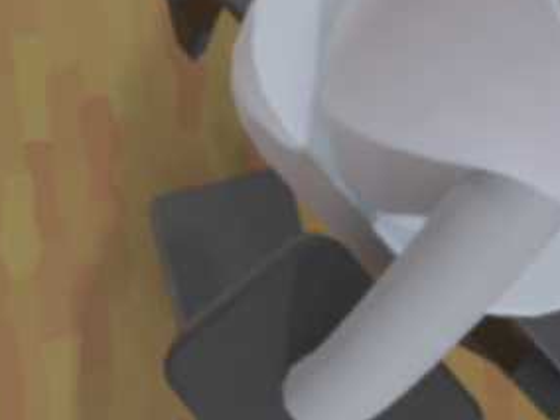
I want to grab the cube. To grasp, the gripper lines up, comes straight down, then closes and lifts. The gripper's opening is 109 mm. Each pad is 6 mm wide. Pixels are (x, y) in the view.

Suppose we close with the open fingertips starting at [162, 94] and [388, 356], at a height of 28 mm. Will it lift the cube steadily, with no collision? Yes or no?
No
